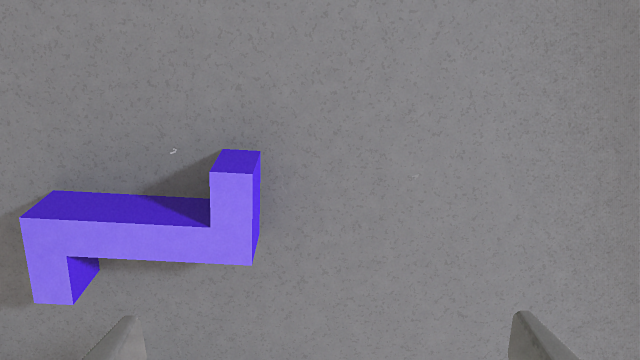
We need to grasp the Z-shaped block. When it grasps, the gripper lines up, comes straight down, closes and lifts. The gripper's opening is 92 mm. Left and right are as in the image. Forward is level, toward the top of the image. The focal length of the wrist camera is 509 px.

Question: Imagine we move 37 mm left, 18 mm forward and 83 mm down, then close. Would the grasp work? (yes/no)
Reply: yes
